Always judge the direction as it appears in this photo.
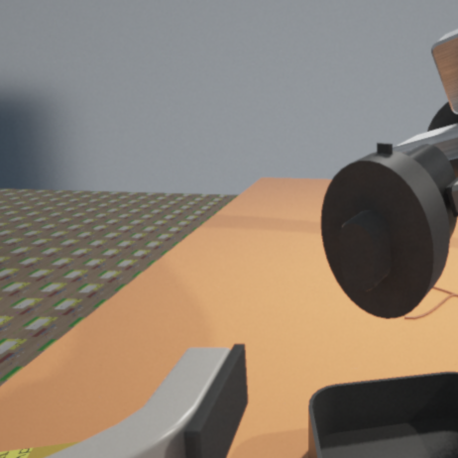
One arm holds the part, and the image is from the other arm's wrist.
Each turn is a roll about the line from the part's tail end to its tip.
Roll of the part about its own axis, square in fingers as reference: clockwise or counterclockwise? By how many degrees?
clockwise, 18°
